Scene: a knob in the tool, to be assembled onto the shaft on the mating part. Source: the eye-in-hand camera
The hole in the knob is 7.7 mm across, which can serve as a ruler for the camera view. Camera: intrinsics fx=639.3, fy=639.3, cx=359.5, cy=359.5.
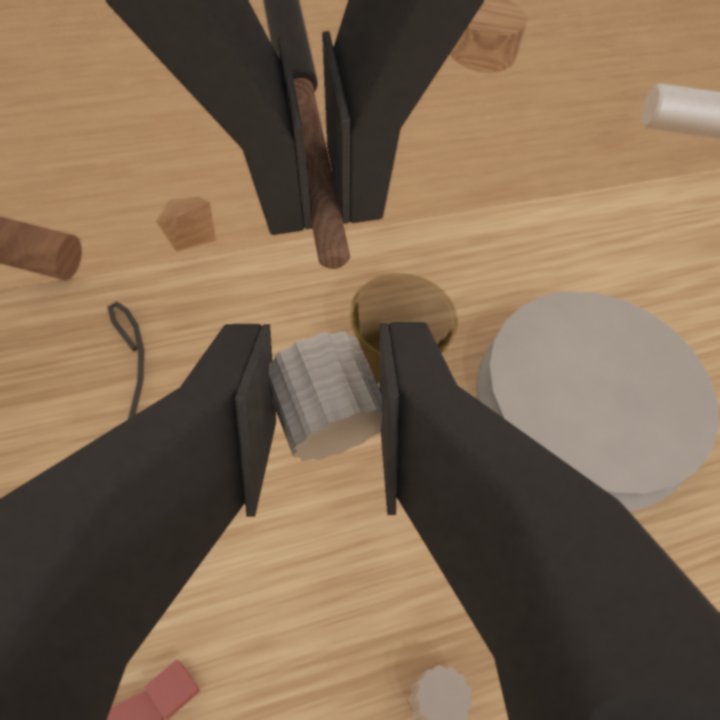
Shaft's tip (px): [335, 262]
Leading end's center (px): [310, 360]
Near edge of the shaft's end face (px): [334, 256]
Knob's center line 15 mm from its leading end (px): [336, 421]
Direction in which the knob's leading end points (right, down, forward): [-0.38, -0.84, 0.40]
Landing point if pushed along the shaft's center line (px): [296, 273]
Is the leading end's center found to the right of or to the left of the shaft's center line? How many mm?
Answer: Left, 9 mm
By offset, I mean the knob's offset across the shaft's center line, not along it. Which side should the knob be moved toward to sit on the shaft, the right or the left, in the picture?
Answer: right
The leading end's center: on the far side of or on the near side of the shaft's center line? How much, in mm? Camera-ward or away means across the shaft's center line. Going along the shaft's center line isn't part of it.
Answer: Far side, 1 mm
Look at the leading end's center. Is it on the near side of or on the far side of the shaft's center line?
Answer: Far side
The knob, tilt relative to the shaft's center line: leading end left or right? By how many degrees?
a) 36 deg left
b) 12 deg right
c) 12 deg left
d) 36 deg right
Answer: c
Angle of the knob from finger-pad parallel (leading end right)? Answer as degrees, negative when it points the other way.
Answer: -22
